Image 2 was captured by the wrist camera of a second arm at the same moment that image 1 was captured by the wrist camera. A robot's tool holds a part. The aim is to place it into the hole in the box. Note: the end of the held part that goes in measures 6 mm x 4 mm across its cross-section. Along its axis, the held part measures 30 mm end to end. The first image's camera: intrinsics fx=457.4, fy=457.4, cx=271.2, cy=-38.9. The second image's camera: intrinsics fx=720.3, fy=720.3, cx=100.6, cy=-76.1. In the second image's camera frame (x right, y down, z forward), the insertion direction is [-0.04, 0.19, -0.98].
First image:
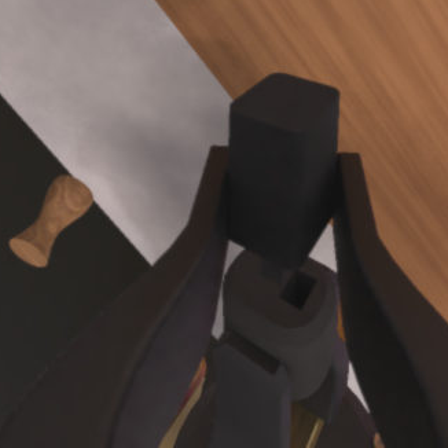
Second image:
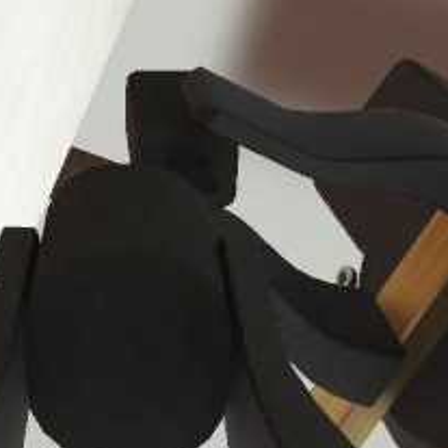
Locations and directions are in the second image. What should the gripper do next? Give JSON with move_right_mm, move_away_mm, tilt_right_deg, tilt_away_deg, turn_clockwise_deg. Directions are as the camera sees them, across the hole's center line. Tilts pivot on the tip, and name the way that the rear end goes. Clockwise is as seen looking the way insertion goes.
{"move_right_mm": -10.0, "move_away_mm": -2.6, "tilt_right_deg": 5, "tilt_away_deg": 2, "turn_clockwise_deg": 1}
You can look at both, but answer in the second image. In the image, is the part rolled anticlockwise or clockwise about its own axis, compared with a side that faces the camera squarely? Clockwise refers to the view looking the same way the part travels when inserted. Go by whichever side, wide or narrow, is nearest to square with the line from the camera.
Anticlockwise
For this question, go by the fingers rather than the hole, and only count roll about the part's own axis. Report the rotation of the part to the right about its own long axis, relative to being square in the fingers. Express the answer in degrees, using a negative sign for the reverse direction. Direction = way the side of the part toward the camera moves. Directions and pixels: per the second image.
-28
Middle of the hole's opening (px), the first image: (298, 288)
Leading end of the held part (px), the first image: (280, 268)
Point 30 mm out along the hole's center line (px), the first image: (301, 160)
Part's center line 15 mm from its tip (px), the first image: (283, 186)
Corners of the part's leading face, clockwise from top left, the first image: (278, 249), (300, 260), (282, 288), (260, 276)
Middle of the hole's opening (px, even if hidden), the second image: (120, 277)
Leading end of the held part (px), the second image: (198, 206)
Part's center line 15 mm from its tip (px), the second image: (180, 147)
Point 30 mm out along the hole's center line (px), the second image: (124, 145)
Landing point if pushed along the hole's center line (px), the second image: (211, 295)
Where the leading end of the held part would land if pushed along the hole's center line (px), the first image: (280, 343)
